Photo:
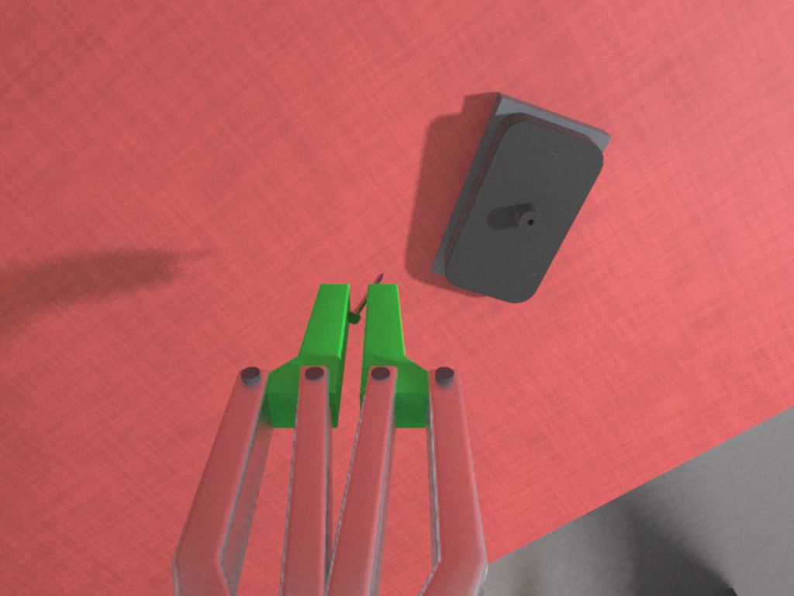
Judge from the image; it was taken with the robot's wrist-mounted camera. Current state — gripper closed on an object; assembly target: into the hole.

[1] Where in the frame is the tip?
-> [383, 272]
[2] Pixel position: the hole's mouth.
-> [530, 222]
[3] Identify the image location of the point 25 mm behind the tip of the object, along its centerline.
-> [355, 315]
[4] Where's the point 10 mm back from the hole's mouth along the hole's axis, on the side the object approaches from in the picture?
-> [536, 234]
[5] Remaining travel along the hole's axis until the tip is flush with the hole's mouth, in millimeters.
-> 22.7 mm
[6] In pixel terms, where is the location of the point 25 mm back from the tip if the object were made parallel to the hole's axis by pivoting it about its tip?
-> [381, 314]
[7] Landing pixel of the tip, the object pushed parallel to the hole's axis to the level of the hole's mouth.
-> [384, 242]
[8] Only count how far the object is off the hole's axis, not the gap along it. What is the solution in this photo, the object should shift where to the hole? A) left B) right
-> B
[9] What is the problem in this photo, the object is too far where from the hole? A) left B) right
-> A
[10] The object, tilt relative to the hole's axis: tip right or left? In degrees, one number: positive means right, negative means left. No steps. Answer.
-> 18
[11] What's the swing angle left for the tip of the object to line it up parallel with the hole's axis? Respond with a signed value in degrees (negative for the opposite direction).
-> 18
